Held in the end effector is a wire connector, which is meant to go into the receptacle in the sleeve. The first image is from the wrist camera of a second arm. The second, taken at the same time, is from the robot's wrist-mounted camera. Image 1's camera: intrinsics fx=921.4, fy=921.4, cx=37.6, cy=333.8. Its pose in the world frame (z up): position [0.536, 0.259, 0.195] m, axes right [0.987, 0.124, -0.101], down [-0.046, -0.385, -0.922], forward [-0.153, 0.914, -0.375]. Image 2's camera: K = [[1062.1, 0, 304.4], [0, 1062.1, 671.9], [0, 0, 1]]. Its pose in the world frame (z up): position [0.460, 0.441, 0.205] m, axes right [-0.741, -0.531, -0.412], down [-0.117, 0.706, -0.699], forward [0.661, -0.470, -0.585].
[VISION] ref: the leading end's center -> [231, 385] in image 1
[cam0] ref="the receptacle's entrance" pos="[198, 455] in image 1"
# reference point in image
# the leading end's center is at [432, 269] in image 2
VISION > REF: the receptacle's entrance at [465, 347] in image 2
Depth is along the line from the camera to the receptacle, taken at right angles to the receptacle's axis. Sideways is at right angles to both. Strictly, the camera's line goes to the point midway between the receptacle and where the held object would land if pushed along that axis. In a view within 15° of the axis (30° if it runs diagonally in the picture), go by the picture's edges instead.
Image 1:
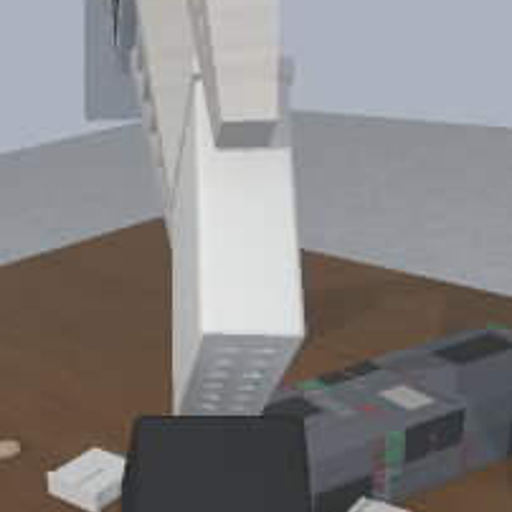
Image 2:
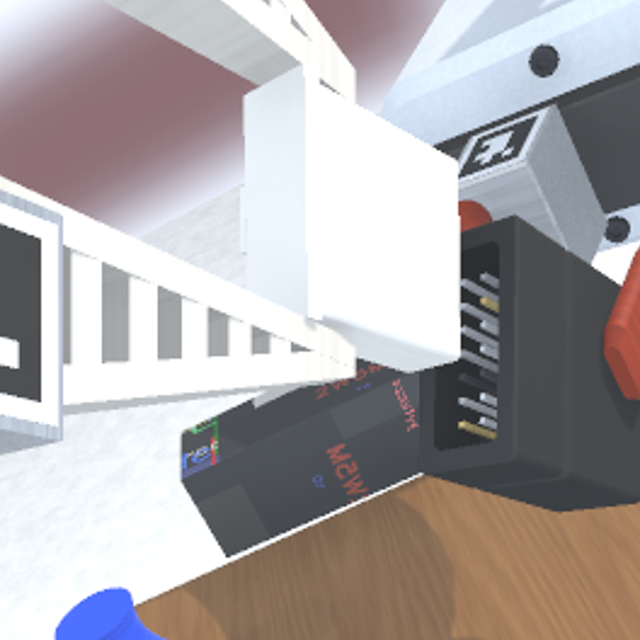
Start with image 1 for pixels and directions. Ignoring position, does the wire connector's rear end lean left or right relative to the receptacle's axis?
Right

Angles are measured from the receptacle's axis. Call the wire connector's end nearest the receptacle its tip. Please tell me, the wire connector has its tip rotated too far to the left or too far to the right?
Too far to the left.

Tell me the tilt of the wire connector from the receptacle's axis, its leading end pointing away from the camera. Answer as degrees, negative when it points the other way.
-3

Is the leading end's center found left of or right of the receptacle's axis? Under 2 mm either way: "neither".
Right

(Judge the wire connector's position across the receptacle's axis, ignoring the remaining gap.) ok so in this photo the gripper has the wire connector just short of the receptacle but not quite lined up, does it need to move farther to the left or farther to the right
farther to the left

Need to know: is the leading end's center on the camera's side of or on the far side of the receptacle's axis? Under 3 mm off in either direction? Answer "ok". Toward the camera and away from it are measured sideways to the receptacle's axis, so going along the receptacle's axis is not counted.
Camera's side

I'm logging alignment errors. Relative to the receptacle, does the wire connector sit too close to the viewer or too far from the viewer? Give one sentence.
It sits too close to the viewer.

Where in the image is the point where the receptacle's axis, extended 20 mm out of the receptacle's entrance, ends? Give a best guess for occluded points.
[189, 271]

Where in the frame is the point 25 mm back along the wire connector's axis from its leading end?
[223, 156]

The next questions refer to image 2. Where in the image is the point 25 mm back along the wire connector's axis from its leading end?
[288, 208]

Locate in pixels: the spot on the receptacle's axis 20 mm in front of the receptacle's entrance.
[365, 301]

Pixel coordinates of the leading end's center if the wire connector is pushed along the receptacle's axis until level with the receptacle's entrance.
[452, 280]

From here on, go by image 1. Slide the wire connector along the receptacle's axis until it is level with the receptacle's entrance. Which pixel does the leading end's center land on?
[234, 432]
